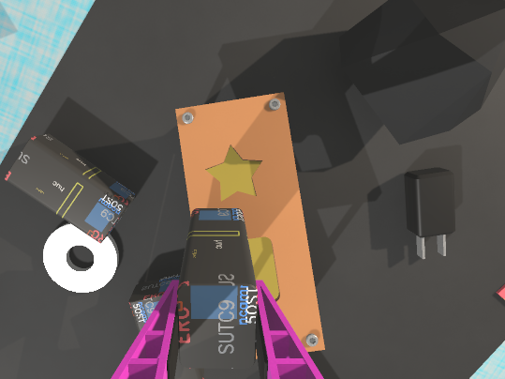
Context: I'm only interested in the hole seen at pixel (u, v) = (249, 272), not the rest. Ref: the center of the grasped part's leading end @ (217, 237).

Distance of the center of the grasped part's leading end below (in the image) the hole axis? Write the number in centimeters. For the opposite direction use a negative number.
-1.71
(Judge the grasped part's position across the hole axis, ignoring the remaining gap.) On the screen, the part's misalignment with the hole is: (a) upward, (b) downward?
(a) upward
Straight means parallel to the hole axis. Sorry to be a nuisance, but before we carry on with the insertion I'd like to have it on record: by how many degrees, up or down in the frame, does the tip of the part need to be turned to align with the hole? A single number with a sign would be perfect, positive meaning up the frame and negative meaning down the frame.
-18.8°
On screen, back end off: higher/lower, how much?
Lower, 18.8°
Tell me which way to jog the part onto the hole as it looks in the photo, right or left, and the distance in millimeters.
Right, 15.4 millimeters
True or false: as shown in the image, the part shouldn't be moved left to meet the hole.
True
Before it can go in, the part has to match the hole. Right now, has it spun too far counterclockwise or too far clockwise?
clockwise
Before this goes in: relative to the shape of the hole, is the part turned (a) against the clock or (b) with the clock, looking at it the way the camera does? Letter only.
b
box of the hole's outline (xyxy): [218, 235, 281, 309]
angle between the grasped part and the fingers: 0.0 degrees
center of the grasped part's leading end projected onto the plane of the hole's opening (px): (217, 236)
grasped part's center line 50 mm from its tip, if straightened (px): (211, 254)
